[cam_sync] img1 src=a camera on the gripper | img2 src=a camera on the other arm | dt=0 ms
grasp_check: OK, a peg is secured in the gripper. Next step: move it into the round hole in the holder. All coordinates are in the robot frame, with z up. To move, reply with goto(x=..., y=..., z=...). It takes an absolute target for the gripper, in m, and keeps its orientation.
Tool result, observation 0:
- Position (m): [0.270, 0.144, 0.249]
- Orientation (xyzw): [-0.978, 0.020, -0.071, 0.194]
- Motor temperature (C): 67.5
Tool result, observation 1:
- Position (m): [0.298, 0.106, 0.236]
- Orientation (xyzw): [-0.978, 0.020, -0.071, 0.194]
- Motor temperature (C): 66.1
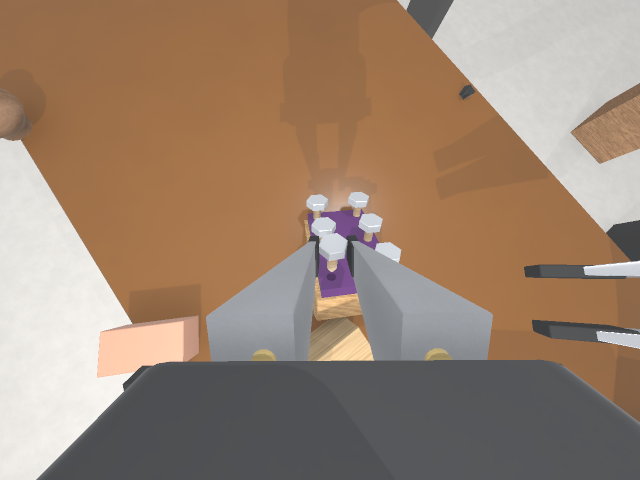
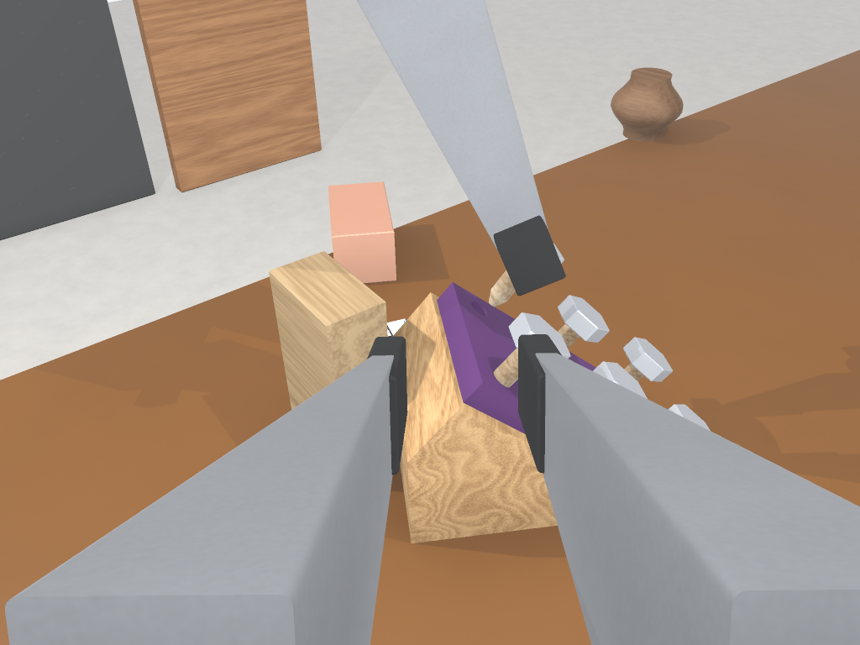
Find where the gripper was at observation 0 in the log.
[0.270, 0.144, 0.249]
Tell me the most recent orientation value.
[-0.978, 0.020, -0.071, 0.194]
